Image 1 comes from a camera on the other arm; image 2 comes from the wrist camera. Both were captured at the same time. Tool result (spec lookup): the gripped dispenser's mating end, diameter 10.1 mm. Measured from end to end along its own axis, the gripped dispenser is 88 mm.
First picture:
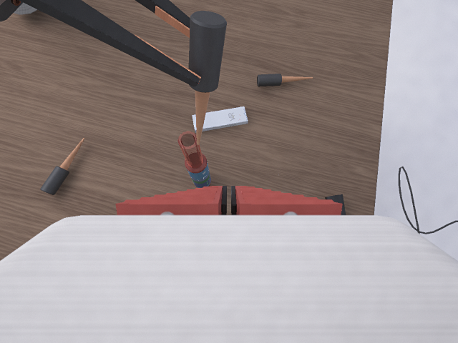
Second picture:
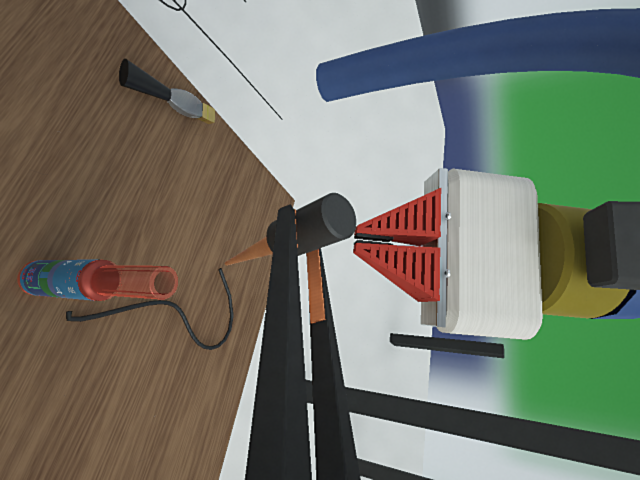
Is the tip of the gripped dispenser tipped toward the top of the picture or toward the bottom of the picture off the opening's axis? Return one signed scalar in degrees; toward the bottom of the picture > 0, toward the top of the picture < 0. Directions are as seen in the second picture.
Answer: 11
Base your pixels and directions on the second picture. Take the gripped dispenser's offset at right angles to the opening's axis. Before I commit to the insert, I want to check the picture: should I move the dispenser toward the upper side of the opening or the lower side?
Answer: Move it toward the lower side in the picture.
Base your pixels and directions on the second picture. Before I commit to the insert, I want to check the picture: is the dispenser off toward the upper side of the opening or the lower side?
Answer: It's off toward the upper side in the picture.
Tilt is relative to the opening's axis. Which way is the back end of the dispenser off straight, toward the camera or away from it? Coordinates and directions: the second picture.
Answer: Toward the camera, by 19°.
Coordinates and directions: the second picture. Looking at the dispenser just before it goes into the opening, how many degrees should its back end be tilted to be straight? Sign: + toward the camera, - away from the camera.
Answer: -19°
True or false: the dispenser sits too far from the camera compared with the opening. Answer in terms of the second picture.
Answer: True
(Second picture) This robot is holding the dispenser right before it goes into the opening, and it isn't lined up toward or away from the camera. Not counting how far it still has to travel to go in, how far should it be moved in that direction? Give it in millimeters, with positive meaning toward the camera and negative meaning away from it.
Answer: +17.3 mm
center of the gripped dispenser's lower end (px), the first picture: (198, 143)
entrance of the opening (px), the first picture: (187, 139)
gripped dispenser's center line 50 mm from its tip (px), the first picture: (203, 86)
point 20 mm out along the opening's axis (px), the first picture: (184, 129)
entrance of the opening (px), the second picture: (164, 282)
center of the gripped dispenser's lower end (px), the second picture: (226, 263)
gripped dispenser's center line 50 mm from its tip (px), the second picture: (280, 240)
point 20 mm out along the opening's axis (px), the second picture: (191, 283)
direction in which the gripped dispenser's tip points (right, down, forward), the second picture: [-0.66, 0.25, 0.70]
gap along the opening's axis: 26.3 mm
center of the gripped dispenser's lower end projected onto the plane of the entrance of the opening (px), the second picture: (191, 263)
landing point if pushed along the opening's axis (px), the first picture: (201, 156)
